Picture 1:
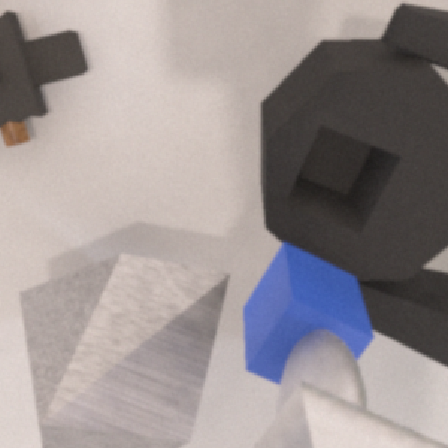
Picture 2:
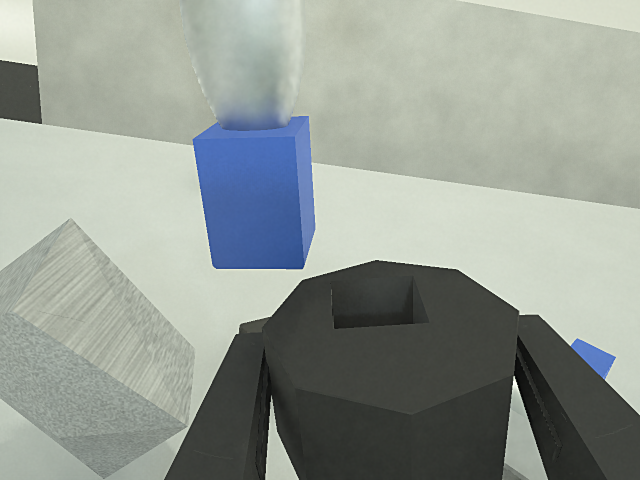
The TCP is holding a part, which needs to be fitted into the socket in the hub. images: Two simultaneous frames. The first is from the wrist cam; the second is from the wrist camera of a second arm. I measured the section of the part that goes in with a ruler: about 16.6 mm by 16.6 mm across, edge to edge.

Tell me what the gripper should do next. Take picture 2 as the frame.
Turn the part 7° counterclockwise, as seen from its back end. Shift the part 20 mm right and 2 mm to the near side. Then push it straight in.
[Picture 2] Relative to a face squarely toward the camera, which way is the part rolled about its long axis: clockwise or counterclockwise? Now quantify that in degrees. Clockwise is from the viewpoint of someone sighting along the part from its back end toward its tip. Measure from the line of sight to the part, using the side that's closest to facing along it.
Clockwise, 14°
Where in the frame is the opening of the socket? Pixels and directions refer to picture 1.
(341, 181)
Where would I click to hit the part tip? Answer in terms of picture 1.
(298, 290)
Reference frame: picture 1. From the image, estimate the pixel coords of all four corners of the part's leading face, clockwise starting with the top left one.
(284, 242), (352, 275), (311, 335), (245, 304)
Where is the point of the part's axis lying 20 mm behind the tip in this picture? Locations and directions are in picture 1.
(307, 343)
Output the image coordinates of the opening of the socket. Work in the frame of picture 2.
(376, 300)
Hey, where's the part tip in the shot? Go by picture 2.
(267, 249)
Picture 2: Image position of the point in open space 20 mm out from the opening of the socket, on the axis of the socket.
(373, 206)
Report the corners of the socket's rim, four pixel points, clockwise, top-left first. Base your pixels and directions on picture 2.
(330, 281), (413, 275), (429, 322), (332, 329)
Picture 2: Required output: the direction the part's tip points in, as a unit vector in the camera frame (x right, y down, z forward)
[0.05, 0.91, 0.41]
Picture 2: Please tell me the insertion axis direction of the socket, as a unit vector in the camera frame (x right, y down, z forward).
[0.08, 0.90, 0.42]
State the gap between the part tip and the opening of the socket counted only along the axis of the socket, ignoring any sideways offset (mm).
12 mm
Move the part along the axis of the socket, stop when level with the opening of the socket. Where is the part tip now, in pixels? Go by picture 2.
(275, 303)
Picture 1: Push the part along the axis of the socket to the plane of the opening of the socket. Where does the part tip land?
(294, 262)
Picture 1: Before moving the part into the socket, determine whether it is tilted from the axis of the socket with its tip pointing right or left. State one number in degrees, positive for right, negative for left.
0
